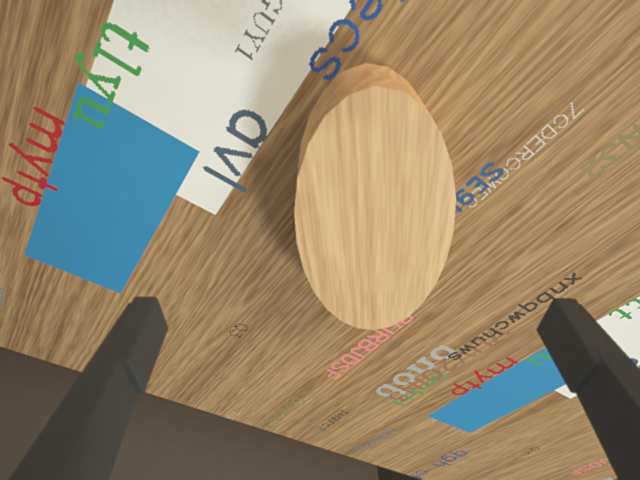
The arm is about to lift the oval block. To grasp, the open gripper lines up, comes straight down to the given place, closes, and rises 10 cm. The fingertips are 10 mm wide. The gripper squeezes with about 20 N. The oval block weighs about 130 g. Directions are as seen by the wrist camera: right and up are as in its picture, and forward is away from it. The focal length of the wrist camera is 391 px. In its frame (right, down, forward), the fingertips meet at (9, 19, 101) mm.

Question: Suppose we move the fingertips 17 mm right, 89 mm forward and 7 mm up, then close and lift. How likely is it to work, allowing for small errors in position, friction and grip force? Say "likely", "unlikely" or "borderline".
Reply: borderline

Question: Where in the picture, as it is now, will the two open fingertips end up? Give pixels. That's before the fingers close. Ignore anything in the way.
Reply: (273, 263) and (474, 264)

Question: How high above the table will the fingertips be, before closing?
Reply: 30 mm

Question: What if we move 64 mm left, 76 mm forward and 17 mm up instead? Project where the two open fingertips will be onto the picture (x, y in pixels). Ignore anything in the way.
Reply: (89, 242) and (306, 244)

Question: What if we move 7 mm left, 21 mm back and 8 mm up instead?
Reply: (88, 290) and (564, 292)

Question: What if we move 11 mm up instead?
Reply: (164, 268) and (543, 269)
